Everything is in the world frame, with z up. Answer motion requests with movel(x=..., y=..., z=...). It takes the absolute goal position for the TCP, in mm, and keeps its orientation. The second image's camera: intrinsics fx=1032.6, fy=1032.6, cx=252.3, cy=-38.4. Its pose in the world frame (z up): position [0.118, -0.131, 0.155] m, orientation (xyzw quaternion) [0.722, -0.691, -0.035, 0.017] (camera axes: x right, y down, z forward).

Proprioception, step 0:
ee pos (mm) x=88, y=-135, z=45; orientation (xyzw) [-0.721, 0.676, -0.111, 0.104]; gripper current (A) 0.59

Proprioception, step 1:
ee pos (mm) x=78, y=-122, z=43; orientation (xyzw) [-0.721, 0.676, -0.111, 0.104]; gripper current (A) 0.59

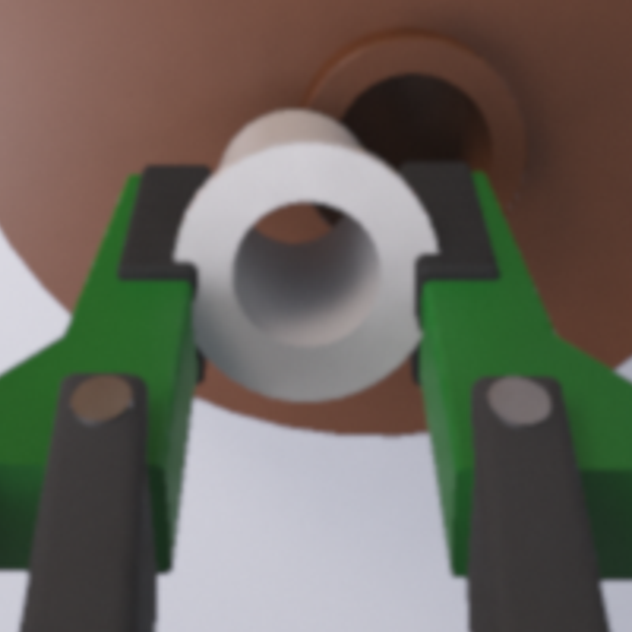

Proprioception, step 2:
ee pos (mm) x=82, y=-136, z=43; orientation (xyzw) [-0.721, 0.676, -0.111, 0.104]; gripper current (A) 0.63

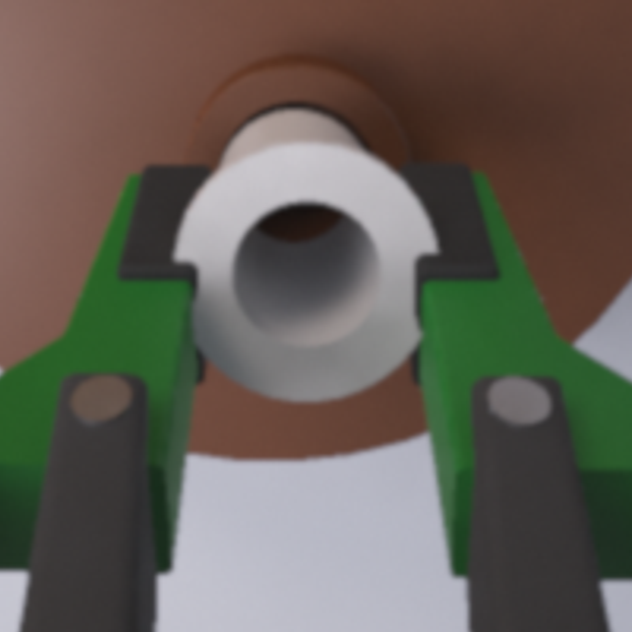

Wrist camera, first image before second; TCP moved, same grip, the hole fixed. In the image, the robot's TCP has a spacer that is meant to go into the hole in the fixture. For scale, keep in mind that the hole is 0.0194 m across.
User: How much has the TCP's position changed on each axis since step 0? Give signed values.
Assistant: x=-6, y=-1, z=-2

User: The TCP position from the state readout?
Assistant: x=82, y=-136, z=43

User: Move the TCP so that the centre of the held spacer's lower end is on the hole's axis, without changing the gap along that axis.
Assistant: movel(x=82, y=-136, z=43)
